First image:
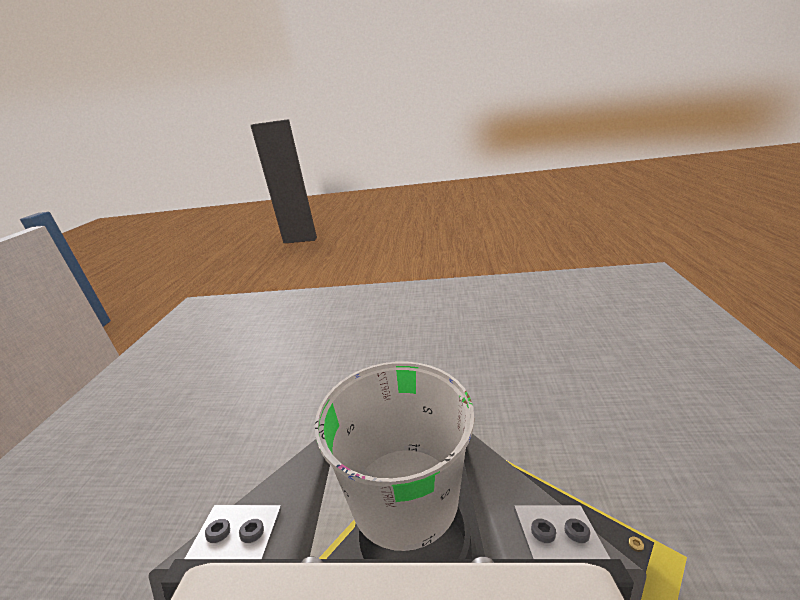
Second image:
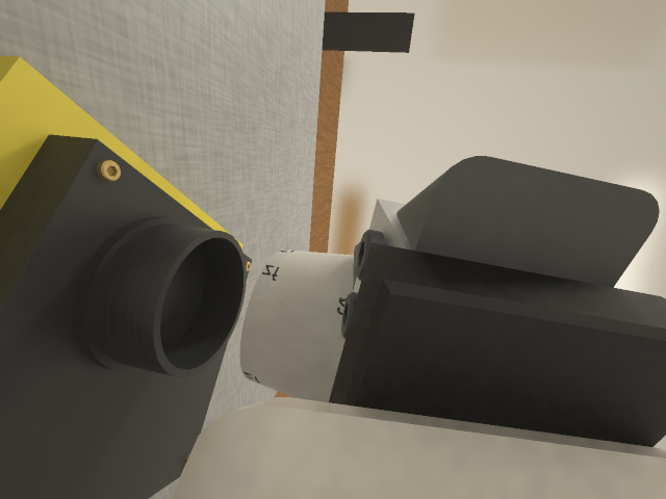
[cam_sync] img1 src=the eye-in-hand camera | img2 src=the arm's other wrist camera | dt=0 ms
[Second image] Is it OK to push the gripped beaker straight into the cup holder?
Yes. It's lined up and straight, so slide it straight in.
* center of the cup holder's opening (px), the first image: (411, 528)
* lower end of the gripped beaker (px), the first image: (404, 494)
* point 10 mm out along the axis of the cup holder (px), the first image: (408, 513)
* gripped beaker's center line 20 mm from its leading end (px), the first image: (399, 458)
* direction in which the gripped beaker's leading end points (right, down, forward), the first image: [0.09, 0.88, 0.47]
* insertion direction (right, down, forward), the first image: [0.13, 0.88, 0.47]
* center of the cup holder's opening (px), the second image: (211, 301)
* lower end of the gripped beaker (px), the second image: (272, 311)
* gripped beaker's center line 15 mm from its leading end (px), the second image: (317, 321)
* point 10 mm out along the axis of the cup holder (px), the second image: (239, 306)
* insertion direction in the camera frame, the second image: [-0.98, -0.14, 0.15]
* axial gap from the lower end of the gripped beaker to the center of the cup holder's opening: 21 mm
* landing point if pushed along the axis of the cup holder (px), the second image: (211, 300)
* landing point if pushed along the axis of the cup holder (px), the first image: (410, 528)
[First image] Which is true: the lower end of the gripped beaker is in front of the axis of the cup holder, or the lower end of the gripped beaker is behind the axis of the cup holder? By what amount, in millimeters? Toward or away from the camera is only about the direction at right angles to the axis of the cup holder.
0 mm
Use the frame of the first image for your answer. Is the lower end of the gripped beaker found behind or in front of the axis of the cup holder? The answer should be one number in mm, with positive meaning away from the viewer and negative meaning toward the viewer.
0
